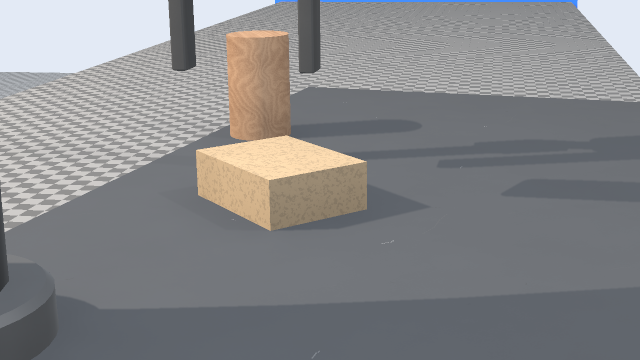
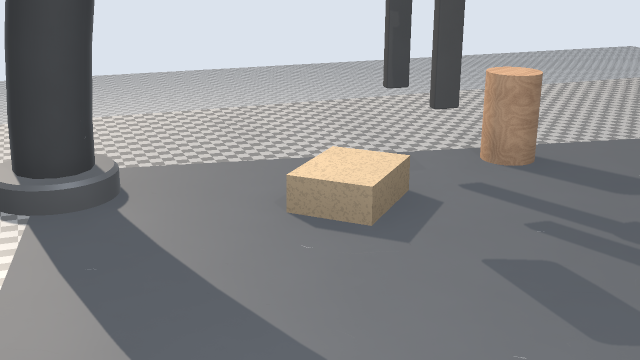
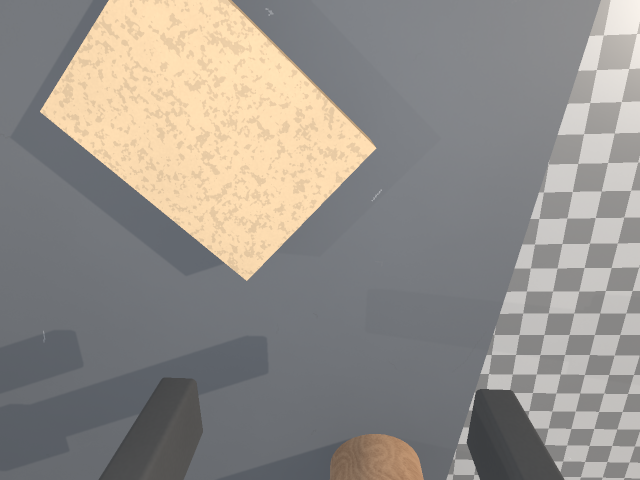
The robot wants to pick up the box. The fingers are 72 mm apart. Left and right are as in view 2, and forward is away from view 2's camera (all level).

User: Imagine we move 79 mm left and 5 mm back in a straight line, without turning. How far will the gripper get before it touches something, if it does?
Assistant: All the way
